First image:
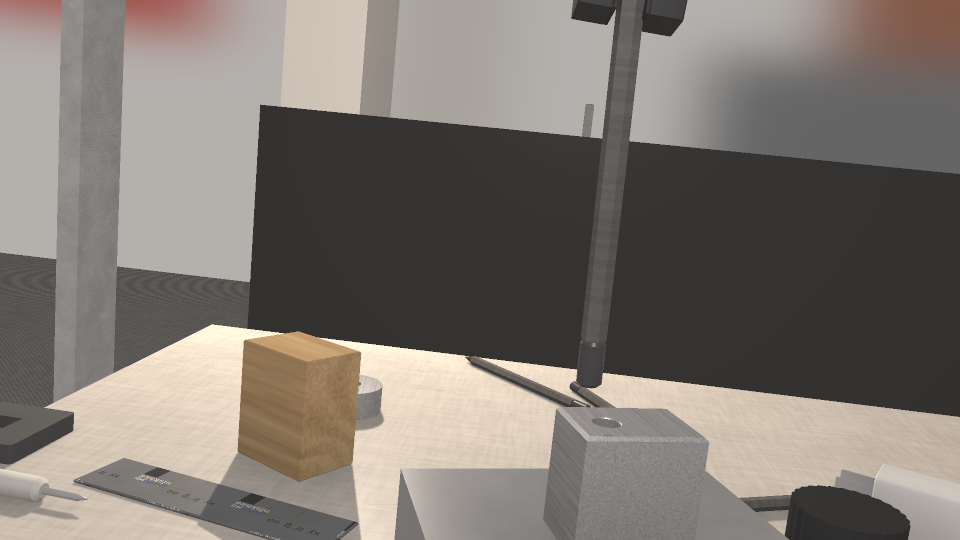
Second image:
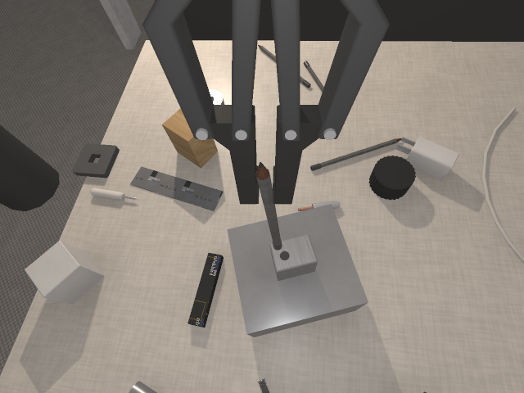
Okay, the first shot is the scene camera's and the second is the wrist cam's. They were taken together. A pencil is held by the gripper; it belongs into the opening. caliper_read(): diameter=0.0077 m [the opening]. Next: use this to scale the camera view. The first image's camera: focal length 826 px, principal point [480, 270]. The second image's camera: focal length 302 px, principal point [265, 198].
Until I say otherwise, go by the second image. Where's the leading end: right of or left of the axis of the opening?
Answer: Left
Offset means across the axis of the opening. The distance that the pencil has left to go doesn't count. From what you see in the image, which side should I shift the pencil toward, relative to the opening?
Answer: The right
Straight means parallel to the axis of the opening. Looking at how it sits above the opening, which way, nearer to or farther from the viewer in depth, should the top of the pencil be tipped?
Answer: Away from the viewer
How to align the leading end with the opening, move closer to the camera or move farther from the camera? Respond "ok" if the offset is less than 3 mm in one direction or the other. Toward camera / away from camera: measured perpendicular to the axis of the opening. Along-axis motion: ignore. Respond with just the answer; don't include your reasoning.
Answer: Closer
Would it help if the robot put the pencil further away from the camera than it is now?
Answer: No
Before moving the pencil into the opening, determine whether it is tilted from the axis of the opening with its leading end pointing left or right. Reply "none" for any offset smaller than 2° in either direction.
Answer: none
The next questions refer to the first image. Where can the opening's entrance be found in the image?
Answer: [606, 422]
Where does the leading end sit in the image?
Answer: [588, 385]
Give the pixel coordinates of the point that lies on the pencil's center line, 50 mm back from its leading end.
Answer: [608, 205]
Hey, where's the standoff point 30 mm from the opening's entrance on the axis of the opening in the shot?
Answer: [620, 314]
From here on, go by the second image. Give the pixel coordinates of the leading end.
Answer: [277, 246]
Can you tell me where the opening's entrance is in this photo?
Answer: [284, 255]
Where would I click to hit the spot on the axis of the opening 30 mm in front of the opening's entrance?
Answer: [284, 244]
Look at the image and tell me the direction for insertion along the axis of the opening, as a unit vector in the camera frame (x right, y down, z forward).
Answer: [0.07, 0.45, 0.89]
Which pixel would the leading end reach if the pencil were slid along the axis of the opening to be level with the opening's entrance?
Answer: [278, 249]
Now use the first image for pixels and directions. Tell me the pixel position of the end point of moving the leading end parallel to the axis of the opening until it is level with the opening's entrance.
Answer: [584, 414]
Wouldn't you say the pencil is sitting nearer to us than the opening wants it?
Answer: No
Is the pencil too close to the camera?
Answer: No.
